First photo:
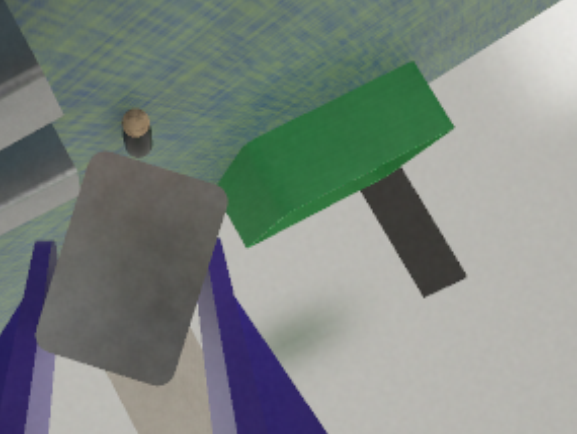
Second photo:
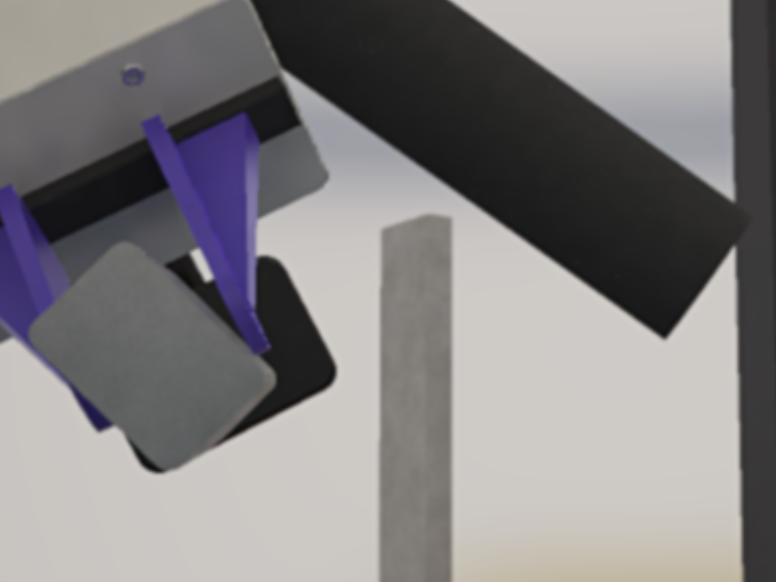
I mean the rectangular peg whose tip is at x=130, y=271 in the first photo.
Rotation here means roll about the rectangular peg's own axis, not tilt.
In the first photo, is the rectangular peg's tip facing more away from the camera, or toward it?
away
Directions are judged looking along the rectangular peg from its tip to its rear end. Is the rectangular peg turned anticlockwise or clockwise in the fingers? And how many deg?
18 degrees anticlockwise
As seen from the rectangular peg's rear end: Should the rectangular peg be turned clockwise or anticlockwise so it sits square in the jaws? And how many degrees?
18 degrees anticlockwise
